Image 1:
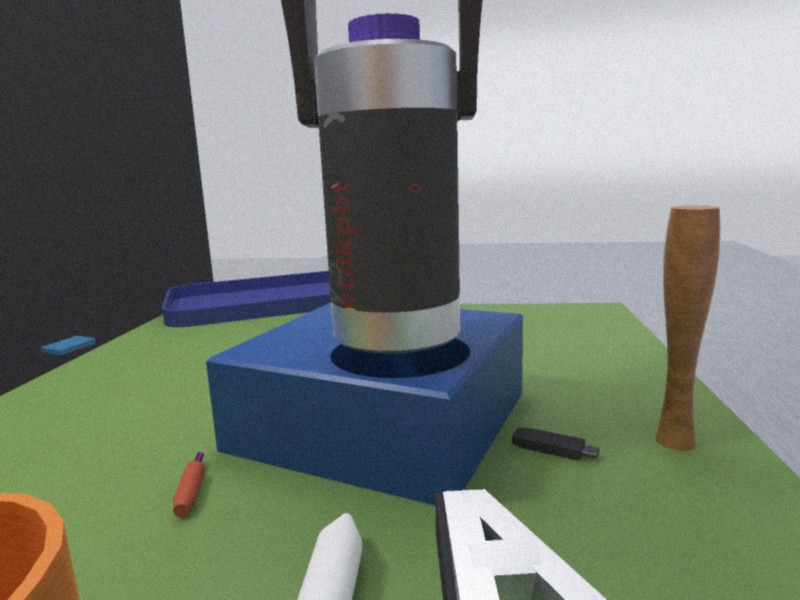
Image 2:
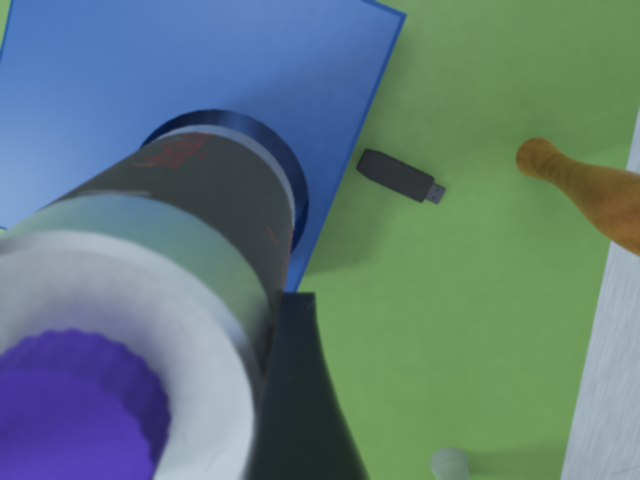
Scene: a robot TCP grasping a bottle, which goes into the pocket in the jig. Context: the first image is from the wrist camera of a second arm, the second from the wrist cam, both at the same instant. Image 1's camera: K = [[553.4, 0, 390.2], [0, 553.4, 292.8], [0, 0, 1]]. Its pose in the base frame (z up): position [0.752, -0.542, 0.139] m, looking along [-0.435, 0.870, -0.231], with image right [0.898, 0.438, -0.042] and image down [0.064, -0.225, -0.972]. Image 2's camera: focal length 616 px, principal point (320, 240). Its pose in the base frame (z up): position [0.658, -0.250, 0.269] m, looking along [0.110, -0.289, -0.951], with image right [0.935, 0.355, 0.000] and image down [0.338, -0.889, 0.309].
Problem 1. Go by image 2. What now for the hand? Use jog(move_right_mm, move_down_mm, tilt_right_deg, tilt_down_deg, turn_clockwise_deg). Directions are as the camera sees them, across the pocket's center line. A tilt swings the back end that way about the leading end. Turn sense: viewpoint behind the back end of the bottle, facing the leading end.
jog(1.3, -0.5, 0, 0, 0)
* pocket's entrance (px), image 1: (400, 351)
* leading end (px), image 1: (396, 333)
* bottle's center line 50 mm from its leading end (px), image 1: (392, 228)
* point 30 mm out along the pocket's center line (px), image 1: (397, 290)
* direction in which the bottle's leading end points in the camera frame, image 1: [0.04, 0.97, 0.23]
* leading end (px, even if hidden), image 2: (209, 210)
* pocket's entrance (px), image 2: (217, 202)
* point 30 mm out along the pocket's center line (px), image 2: (202, 225)
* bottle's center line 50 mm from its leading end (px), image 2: (178, 257)
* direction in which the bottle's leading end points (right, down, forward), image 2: [0.00, -0.31, 0.95]
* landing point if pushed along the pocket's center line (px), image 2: (214, 203)
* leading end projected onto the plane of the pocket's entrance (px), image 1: (397, 352)
